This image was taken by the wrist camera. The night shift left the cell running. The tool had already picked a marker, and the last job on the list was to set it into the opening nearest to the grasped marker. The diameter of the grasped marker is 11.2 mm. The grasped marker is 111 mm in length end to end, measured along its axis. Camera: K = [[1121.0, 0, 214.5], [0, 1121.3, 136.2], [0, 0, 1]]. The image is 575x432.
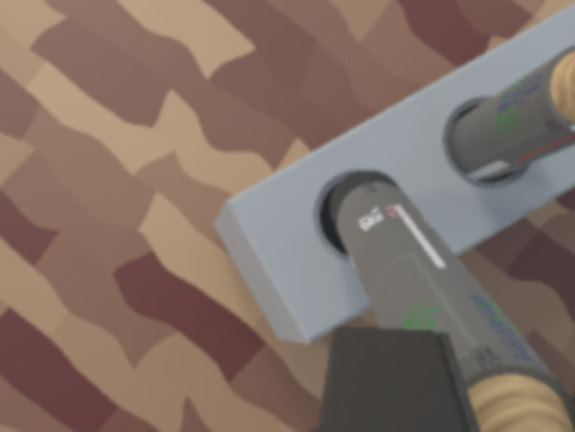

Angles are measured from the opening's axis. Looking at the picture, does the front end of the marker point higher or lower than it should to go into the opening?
higher
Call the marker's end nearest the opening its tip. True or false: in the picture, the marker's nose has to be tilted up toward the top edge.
False
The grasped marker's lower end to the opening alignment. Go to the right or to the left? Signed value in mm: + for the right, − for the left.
-0.2
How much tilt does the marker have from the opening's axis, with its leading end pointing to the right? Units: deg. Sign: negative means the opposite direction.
3
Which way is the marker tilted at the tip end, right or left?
Right
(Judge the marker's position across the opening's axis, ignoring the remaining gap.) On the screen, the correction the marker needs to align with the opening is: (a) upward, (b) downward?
(b) downward
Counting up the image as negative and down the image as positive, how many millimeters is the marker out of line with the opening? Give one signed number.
-1.5 mm
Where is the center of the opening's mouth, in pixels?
x=360, y=216
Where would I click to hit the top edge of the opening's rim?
x=359, y=176
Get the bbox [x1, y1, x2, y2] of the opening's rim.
[320, 176, 400, 257]
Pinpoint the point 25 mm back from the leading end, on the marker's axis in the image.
x=390, y=244
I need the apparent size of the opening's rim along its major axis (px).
82 px
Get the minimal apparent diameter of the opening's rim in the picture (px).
79 px
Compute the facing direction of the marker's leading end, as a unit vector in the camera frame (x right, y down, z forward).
[0.00, -0.15, 0.99]
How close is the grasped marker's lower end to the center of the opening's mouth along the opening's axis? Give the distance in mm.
Hard to tell when looking along the axis: probably 0 to 11 mm. A side view would settle it.
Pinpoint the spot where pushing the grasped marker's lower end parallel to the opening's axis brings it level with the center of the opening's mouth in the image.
x=361, y=206
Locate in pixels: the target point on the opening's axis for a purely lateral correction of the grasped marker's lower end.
x=365, y=214
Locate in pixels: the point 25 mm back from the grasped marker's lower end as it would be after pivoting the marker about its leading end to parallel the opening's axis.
x=400, y=185
